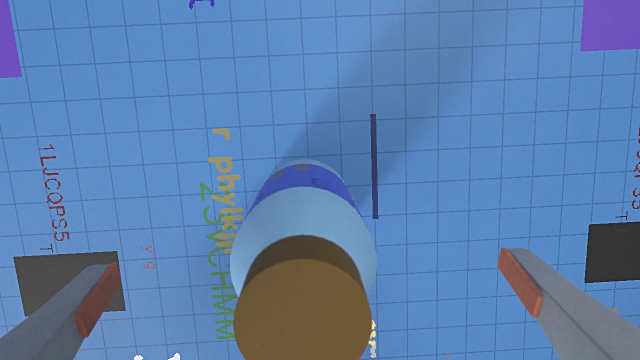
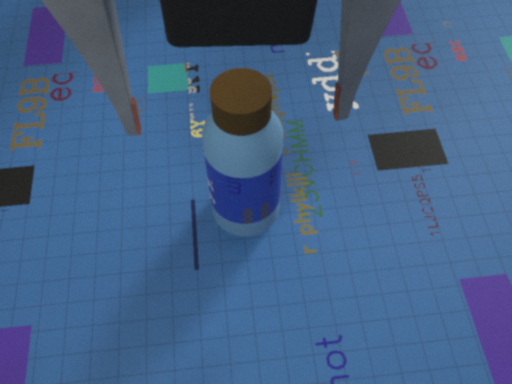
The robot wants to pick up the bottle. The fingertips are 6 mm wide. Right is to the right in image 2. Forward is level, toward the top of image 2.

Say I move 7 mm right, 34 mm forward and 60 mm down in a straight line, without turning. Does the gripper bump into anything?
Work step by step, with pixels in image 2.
Path of the gripper's tip: [238, 124] to [253, 145]
Height above the table: 84 mm to 25 mm
Nothing is in the way.
Answer: No
